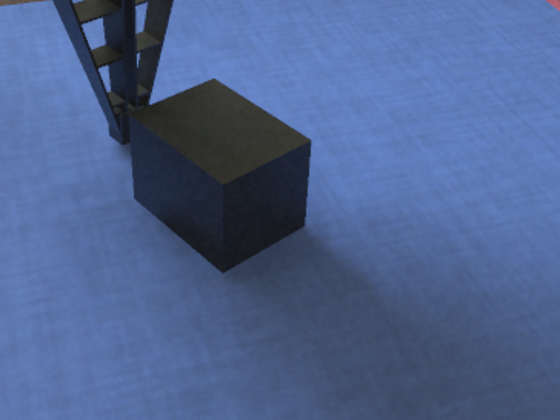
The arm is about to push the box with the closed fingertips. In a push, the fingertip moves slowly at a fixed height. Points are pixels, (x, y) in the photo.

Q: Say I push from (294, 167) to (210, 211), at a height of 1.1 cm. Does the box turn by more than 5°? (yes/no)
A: yes
